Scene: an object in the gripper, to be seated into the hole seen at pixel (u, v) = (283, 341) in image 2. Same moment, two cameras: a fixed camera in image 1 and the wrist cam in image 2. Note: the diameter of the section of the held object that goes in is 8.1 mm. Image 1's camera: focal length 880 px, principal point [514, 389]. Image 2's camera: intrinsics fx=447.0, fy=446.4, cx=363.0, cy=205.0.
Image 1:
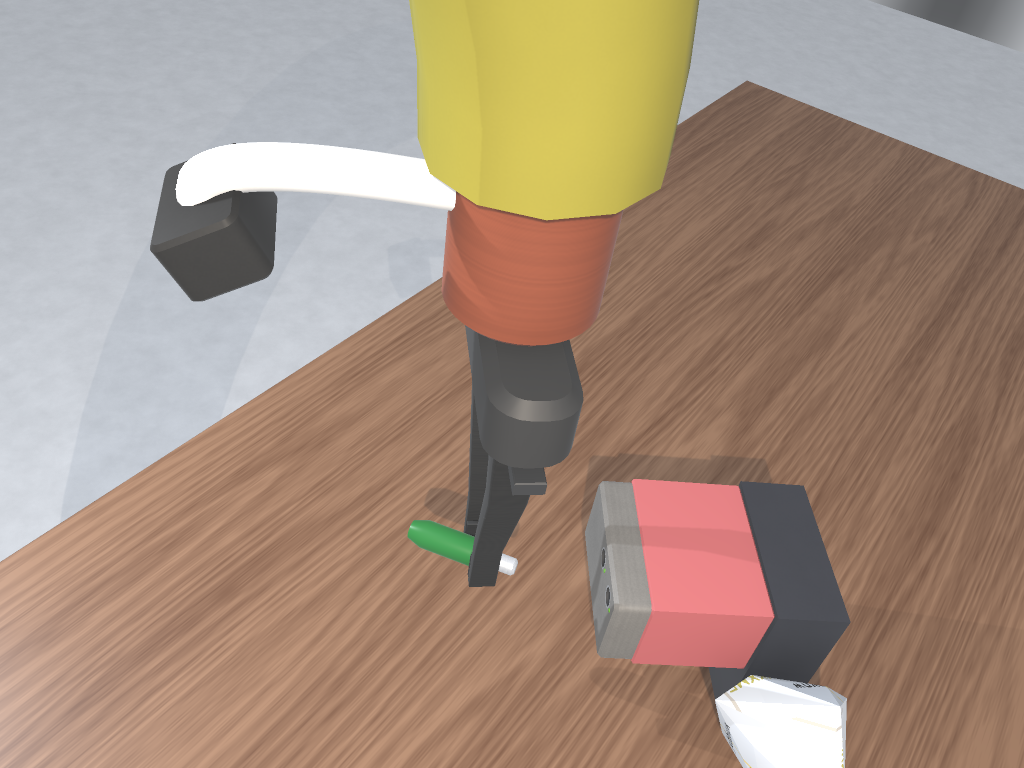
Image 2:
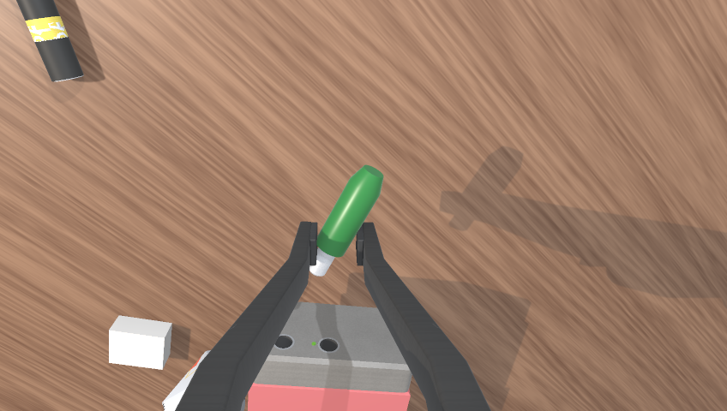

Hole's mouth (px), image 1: [607, 596]
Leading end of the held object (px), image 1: [515, 568]
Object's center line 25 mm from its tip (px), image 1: [464, 548]
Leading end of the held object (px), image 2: [315, 271]
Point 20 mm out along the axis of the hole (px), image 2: [286, 307]
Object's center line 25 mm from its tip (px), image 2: [342, 225]
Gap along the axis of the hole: 41.8 mm
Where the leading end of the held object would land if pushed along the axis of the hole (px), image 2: [307, 346]
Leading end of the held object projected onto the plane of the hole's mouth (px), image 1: [606, 573]
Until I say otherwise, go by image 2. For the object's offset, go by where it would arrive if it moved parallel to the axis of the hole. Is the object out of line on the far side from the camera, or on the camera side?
On the camera side, 2.4 mm.
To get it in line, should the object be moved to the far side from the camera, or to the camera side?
To the far side from the camera, 2.4 mm.
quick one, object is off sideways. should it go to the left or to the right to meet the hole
to the left
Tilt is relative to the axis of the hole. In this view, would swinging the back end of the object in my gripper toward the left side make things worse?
No
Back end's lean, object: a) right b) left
a
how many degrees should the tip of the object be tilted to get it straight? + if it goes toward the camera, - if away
+2°
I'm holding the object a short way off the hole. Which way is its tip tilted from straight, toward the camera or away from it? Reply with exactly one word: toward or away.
away
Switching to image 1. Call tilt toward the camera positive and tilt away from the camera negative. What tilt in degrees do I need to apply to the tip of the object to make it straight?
-11°
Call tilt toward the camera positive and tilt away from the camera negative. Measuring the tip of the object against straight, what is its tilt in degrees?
+11°
